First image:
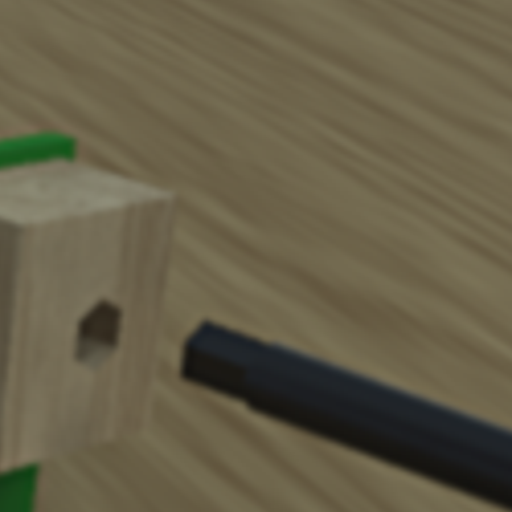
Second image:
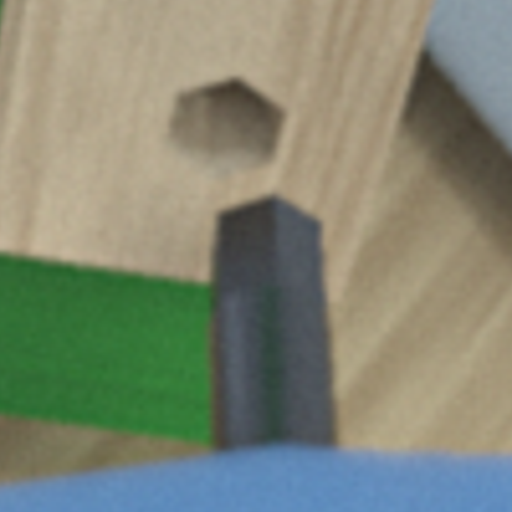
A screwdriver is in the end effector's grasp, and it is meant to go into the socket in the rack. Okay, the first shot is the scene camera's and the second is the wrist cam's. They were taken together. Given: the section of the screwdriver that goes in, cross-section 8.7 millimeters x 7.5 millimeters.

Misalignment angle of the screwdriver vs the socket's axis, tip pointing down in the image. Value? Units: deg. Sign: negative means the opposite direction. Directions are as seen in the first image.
-1

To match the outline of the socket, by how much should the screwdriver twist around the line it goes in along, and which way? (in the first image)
Clockwise, 4°.

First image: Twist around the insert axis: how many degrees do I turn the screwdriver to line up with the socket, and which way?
4°, clockwise

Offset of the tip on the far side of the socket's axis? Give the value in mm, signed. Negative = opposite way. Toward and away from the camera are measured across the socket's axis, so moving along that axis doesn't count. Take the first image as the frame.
1.7

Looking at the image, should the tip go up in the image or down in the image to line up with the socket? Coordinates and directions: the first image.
down

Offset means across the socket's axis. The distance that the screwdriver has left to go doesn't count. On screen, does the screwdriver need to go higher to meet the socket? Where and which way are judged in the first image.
No
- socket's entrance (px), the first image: [98, 334]
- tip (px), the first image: [198, 351]
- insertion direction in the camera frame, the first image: [-0.76, -0.22, 0.62]
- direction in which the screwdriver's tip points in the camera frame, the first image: [-0.76, -0.24, 0.61]
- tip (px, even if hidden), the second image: [264, 235]
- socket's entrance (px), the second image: [224, 129]
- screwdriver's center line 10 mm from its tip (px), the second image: [269, 331]
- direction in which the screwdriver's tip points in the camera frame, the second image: [-0.03, -0.82, 0.58]
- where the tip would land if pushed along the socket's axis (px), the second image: [259, 120]
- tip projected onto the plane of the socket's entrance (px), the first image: [112, 321]

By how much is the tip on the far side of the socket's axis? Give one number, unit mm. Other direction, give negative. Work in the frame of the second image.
-0.7
